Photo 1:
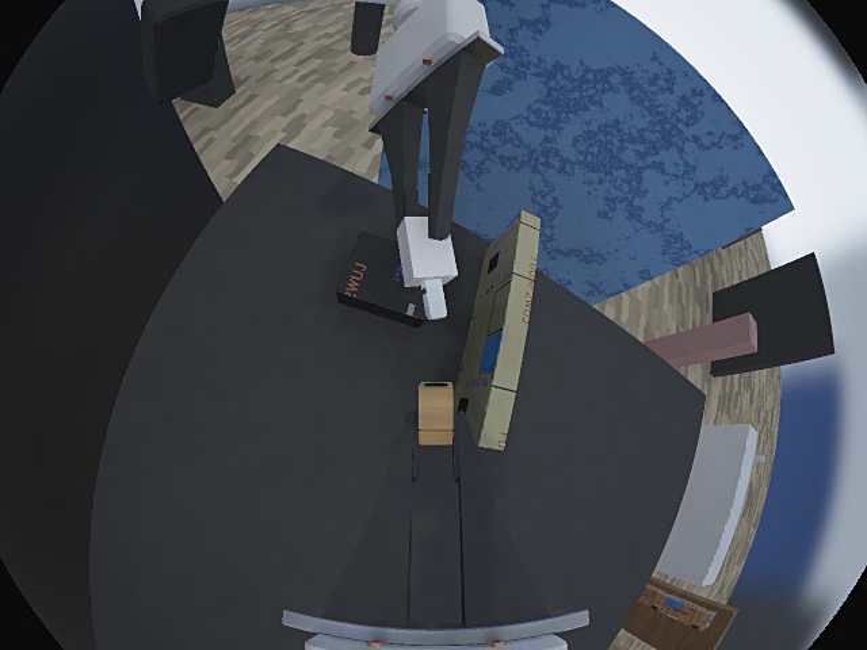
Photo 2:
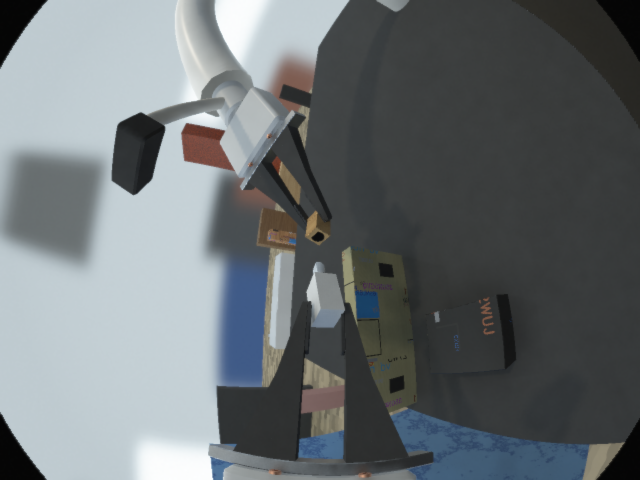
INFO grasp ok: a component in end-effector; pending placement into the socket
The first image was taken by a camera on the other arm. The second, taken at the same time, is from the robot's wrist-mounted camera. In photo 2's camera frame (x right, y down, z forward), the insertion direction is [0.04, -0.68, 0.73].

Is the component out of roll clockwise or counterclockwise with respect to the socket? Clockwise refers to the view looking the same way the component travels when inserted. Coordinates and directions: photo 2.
counterclockwise
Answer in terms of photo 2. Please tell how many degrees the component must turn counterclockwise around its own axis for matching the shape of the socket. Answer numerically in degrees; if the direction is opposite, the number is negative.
-21.3
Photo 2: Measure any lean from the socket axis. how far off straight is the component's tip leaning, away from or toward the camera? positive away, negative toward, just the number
+4.7°
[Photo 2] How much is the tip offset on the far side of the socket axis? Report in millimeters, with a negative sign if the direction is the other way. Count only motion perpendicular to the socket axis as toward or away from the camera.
1.5
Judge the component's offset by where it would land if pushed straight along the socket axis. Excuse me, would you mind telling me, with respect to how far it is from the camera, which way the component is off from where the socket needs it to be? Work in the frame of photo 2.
Too far from the camera
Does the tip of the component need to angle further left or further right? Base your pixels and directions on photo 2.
Further right
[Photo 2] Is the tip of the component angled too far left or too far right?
Too far left
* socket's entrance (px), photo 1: (435, 384)
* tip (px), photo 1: (437, 318)
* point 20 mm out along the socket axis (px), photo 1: (435, 334)
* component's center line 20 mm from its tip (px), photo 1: (429, 270)
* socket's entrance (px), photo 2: (317, 236)
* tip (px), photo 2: (317, 265)
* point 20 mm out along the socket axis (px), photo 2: (316, 256)
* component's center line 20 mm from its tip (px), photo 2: (321, 288)
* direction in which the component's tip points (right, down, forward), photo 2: [-0.14, -0.62, 0.77]
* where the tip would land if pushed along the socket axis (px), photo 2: (319, 238)
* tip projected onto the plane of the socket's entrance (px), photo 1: (437, 383)
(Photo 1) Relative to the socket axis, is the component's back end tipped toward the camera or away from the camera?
away
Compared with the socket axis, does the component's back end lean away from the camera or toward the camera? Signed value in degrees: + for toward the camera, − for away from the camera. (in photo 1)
-5.4
